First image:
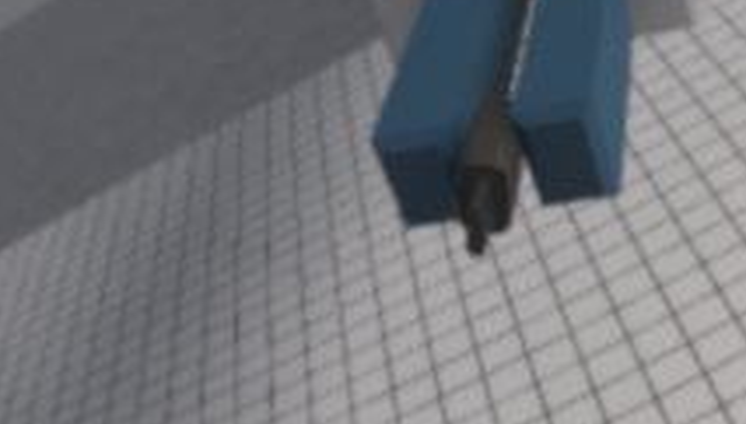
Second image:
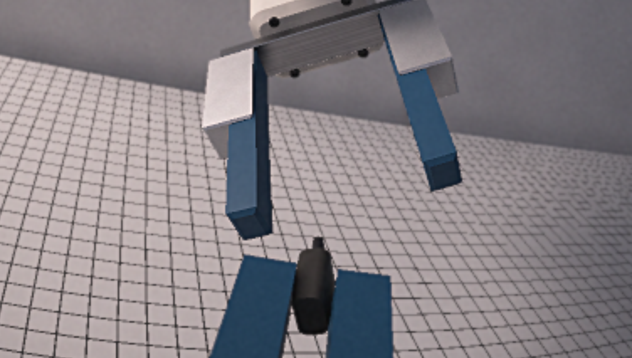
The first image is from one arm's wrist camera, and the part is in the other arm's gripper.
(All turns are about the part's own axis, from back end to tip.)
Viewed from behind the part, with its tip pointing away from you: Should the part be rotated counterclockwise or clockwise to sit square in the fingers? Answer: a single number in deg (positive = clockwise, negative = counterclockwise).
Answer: 15
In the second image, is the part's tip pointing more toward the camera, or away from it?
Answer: Away
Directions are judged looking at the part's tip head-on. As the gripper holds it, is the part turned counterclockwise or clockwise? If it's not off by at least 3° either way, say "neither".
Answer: Clockwise
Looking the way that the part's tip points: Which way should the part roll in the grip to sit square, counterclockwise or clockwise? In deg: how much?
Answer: 15° clockwise
